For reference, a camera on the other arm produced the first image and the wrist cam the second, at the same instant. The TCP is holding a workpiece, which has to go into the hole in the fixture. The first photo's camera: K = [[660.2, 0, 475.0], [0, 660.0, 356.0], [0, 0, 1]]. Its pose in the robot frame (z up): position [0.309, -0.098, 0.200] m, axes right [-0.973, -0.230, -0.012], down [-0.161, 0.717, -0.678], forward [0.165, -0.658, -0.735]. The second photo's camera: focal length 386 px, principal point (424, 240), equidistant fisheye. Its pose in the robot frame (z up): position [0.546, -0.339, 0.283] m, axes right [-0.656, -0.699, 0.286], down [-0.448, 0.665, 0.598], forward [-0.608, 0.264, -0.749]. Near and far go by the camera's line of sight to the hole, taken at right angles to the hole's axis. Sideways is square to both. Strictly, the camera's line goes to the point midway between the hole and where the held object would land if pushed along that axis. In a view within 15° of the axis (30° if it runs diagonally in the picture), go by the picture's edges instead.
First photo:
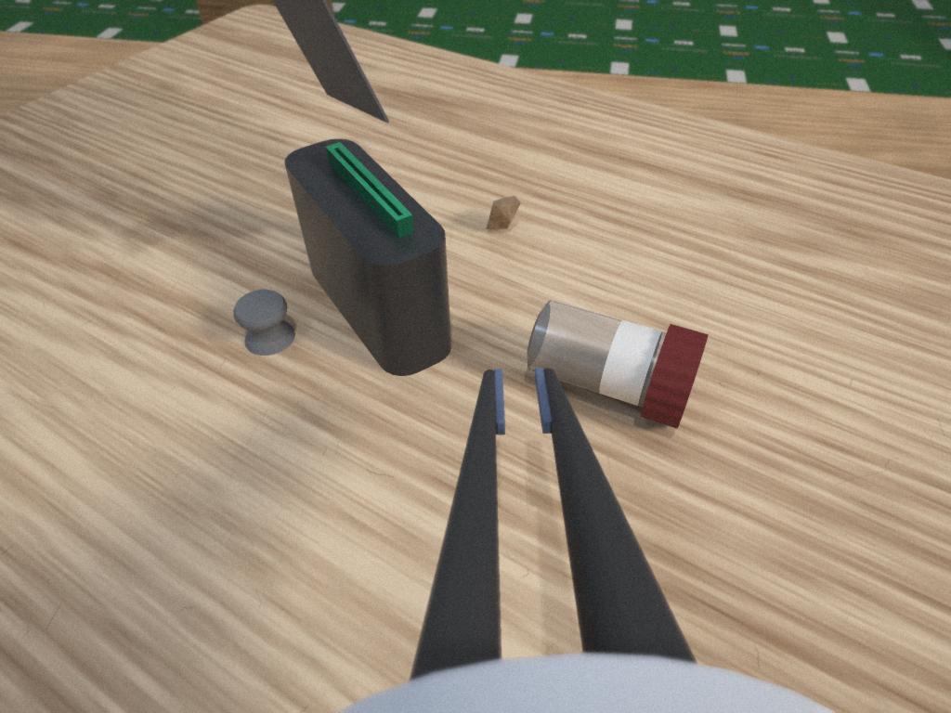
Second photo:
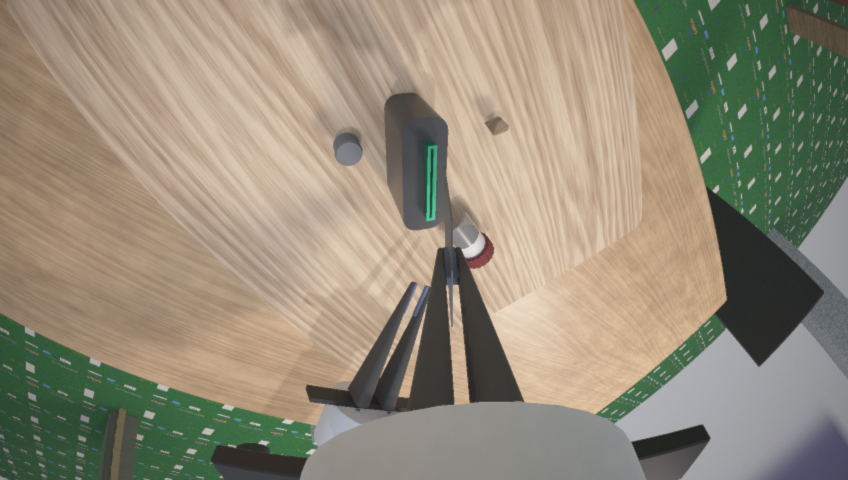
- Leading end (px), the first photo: (355, 107)
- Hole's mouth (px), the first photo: (366, 178)
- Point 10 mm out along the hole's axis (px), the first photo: (362, 154)
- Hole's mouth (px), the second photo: (431, 185)
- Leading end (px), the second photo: (445, 206)
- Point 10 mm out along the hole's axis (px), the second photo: (436, 192)
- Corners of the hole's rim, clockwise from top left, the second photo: (431, 150), (433, 150), (431, 216), (429, 217)
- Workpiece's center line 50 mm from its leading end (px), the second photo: (448, 241)
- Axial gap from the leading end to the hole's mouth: 27.7 mm
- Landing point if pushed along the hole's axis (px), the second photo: (431, 185)
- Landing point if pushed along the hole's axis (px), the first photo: (366, 178)

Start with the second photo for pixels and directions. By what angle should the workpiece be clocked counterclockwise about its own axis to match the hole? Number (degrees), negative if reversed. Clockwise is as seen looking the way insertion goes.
-1.0

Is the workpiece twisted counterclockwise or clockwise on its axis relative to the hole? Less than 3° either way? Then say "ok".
ok

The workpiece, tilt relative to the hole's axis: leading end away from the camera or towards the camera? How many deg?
Away, 19.7°

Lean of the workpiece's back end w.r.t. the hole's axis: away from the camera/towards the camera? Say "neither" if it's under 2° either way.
Towards

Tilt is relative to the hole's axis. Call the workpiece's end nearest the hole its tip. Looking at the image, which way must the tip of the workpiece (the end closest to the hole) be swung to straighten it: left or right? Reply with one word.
left

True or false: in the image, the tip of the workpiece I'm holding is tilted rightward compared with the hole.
True

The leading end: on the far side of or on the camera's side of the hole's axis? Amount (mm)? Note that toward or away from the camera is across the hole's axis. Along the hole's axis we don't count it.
Far side, 0.2 mm

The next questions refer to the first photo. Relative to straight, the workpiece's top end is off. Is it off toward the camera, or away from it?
away

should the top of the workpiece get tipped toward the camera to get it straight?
yes
